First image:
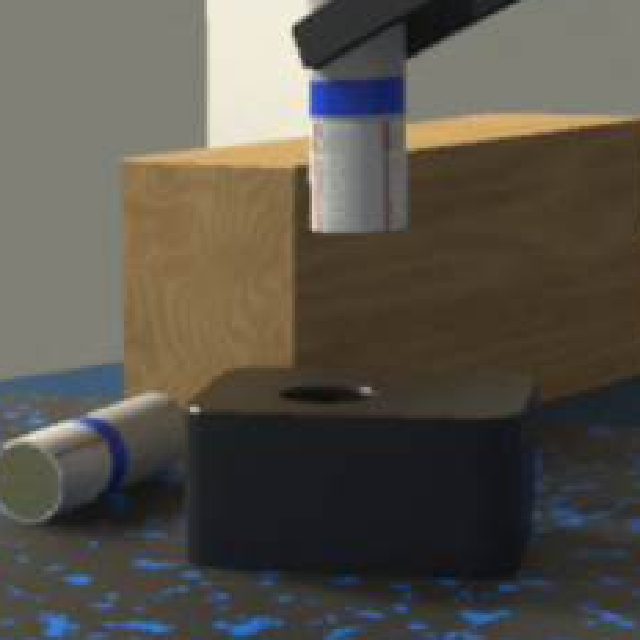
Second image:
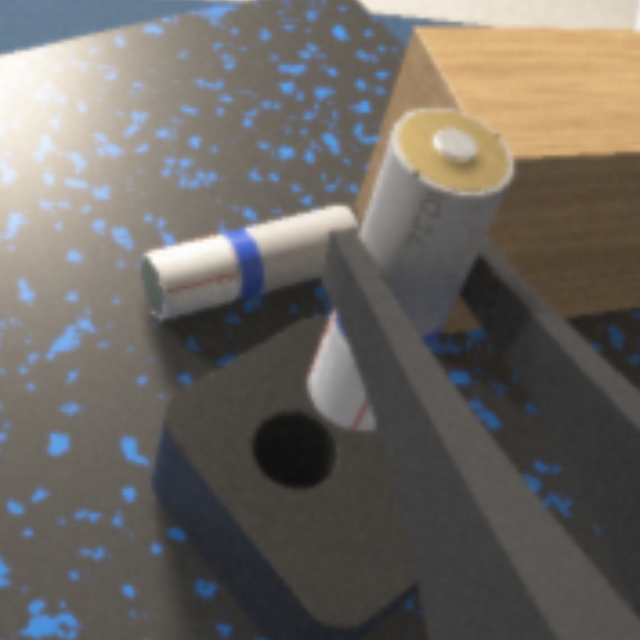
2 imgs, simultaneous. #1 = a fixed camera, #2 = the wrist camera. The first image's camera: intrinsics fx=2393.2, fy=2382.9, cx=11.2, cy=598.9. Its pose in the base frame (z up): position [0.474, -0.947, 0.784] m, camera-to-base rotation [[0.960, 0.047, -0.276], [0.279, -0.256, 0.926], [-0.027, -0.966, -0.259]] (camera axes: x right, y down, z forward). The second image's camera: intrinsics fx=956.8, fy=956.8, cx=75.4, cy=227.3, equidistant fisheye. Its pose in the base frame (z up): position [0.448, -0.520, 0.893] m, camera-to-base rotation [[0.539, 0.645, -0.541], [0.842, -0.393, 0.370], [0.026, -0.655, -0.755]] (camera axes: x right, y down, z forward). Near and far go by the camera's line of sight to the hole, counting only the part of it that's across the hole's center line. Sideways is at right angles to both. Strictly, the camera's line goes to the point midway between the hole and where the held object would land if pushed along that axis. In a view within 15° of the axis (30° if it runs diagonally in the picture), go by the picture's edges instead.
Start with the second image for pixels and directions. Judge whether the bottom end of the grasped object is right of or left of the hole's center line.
right
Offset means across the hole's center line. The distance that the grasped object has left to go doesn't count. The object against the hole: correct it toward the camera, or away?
away
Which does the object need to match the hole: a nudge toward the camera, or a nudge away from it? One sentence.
It needs a nudge away from the camera.
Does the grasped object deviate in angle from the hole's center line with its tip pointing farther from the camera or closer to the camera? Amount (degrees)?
closer, 1 degree
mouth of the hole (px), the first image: [327, 394]
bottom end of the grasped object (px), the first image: [359, 229]
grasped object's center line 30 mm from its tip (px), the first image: [356, 92]
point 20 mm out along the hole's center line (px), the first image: [327, 306]
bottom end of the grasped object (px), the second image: [355, 389]
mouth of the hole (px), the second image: [296, 449]
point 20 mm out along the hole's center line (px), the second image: [315, 409]
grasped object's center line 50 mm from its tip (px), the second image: [422, 232]
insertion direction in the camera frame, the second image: [-0.03, 0.65, 0.76]
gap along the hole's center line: 37.5 mm
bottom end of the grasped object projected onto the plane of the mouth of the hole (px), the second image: [315, 468]
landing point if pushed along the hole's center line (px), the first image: [357, 394]
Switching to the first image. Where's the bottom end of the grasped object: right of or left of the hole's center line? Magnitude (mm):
right, 6.9 mm
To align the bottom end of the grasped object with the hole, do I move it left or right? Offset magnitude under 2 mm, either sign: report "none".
left
